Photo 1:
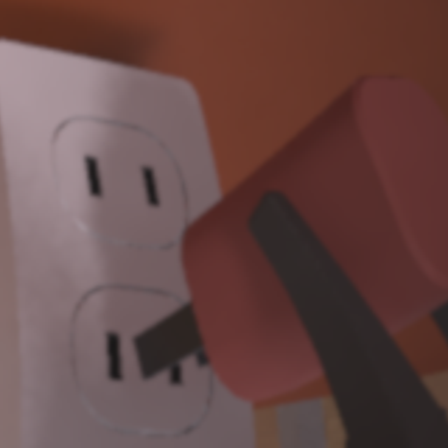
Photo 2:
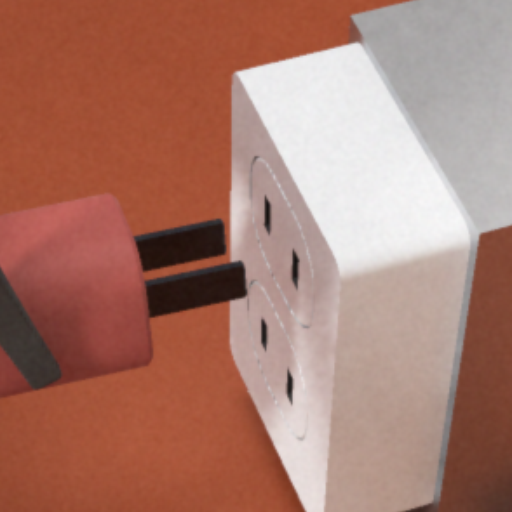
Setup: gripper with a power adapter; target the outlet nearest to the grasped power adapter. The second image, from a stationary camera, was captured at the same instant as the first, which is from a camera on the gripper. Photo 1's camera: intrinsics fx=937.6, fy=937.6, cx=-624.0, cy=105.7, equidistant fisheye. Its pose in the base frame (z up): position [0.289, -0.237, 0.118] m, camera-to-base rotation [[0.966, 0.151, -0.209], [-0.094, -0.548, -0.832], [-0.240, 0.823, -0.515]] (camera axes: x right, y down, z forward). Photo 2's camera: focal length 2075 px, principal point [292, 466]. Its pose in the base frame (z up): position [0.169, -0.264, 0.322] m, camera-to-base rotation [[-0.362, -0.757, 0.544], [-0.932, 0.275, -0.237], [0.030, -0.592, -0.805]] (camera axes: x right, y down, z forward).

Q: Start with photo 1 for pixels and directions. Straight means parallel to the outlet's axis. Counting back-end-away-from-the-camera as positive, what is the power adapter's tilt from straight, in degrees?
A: 4 degrees
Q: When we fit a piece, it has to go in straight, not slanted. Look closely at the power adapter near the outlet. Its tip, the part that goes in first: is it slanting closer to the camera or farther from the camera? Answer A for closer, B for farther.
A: A
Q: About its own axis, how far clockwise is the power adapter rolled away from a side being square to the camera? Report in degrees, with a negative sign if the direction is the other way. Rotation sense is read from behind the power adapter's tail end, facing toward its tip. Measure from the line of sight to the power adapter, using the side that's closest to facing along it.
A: 12
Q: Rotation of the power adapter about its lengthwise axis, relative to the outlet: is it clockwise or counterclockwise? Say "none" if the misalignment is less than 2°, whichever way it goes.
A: Counterclockwise
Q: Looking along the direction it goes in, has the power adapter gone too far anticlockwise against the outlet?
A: Yes
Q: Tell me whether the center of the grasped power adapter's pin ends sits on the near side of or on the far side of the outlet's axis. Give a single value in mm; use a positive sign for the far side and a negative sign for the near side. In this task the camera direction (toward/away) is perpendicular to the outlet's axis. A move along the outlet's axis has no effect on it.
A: -3.8
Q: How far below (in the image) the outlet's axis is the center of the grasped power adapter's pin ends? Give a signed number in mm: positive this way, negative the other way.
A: 1.2
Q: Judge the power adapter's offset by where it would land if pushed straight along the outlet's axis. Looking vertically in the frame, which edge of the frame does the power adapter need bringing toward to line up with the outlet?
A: The top edge
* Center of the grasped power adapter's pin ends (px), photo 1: [167, 353]
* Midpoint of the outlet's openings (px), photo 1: [145, 359]
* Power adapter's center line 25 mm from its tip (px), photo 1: [287, 278]
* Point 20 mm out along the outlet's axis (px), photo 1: [224, 307]
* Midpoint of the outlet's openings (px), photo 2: [281, 242]
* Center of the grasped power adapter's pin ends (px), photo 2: [234, 257]
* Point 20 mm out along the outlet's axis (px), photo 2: [166, 273]
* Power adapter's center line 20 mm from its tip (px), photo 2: [114, 282]
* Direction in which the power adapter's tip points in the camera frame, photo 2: [0.96, -0.22, 0.18]
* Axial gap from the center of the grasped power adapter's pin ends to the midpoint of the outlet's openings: 9.2 mm
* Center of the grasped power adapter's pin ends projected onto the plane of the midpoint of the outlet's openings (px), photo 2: [288, 242]
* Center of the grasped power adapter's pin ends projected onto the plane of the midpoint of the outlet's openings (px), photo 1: [132, 375]
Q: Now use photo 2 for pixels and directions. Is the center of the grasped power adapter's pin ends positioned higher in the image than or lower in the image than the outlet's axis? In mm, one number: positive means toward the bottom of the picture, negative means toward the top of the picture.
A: 0.4
